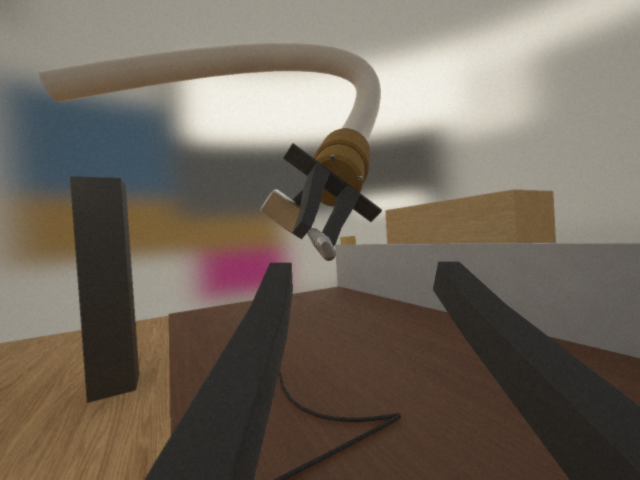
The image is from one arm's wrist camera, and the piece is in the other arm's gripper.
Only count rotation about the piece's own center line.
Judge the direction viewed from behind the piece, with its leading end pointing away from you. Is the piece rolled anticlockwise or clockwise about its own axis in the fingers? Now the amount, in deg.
29° anticlockwise

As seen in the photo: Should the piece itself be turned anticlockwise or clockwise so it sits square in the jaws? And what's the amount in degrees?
29° anticlockwise
